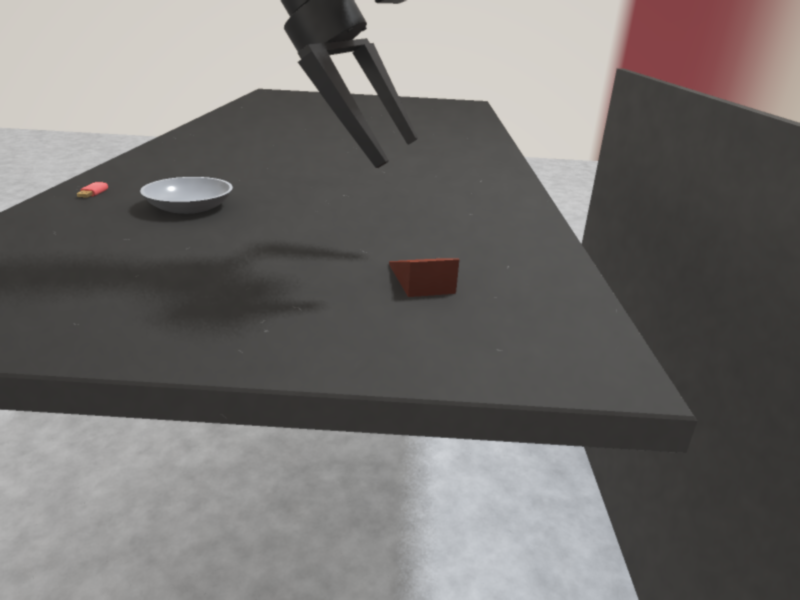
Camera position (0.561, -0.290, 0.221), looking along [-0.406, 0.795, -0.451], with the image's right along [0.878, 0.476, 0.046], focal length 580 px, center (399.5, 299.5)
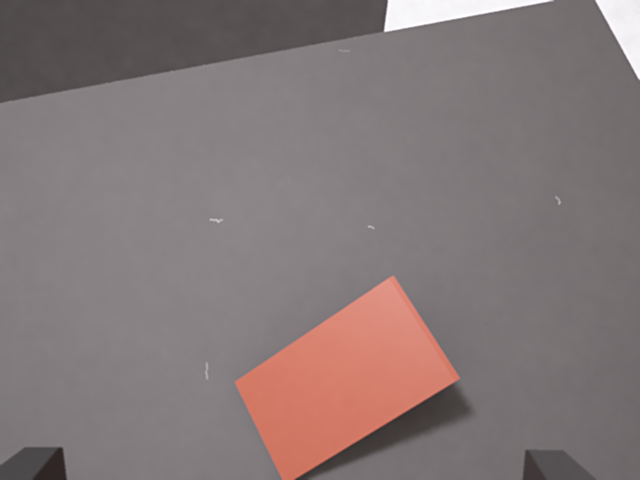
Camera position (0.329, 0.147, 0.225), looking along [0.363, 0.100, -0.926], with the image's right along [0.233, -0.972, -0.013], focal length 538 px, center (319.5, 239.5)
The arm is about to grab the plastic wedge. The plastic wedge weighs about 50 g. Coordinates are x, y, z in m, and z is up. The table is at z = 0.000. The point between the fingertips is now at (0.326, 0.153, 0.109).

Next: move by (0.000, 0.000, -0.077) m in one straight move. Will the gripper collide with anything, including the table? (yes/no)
no

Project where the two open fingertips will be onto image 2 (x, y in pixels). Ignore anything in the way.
(170, 462) and (444, 464)

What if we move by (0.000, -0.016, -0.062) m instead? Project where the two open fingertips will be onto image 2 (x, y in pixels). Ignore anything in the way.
(206, 476) and (508, 478)

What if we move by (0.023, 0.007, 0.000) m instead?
(76, 346) and (498, 347)

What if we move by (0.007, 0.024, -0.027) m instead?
(35, 411) and (393, 412)

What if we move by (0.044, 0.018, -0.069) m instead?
(156, 318) and (416, 319)

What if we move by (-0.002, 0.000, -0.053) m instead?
(146, 470) and (461, 472)

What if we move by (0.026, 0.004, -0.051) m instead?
(164, 370) and (463, 371)
